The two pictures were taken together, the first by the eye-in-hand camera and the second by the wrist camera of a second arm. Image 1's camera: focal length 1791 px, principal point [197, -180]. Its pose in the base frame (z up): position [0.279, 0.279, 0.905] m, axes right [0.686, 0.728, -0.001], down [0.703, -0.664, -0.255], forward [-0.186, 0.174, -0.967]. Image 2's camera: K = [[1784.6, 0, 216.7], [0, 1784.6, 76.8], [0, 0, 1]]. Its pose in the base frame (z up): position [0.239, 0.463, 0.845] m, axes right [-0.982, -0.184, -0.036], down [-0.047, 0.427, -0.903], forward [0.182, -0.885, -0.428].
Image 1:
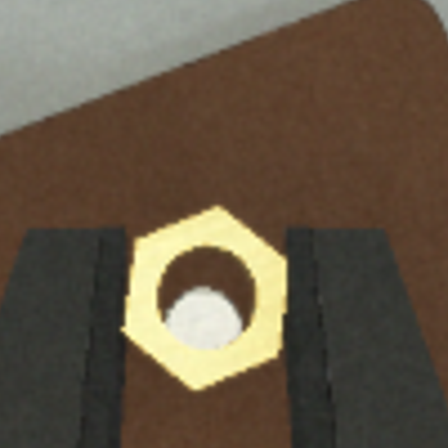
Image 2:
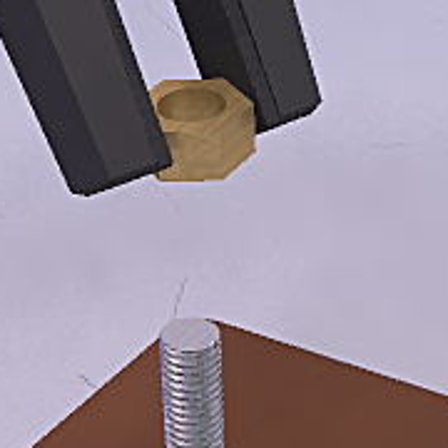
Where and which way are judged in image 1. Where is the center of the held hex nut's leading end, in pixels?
[204, 299]
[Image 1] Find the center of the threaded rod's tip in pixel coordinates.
[203, 329]
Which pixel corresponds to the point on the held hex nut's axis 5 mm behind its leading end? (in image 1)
[206, 297]
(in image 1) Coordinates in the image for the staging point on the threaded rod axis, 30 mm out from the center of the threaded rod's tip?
[203, 337]
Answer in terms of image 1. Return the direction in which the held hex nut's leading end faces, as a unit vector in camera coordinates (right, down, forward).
[-0.03, 0.29, 0.96]
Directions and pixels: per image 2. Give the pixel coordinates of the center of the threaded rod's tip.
[189, 332]
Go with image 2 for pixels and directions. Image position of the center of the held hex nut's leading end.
[194, 154]
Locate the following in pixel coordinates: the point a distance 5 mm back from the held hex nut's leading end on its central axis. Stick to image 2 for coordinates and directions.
[192, 118]
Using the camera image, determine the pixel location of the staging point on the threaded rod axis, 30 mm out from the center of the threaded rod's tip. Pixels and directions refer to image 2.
[178, 122]
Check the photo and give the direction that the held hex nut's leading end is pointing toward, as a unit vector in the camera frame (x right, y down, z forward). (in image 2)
[0.04, 0.88, 0.47]
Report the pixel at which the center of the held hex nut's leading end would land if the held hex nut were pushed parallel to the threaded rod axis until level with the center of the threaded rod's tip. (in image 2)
[203, 343]
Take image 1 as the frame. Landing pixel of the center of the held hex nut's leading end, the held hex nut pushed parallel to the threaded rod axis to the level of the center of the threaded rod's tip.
[203, 298]
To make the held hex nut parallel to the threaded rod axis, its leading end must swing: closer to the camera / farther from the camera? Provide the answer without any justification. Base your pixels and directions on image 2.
Closer
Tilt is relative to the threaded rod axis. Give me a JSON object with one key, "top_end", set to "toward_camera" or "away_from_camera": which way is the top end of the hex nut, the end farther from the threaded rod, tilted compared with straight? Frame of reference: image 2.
{"top_end": "toward_camera"}
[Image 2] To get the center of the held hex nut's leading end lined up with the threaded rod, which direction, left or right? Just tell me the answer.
Left
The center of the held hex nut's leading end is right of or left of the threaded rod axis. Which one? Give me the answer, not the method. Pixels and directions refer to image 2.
Right
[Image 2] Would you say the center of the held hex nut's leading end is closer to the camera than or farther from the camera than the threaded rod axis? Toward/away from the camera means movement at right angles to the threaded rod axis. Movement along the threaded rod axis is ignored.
Closer
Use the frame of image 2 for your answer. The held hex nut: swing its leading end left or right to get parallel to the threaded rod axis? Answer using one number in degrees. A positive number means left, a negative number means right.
0
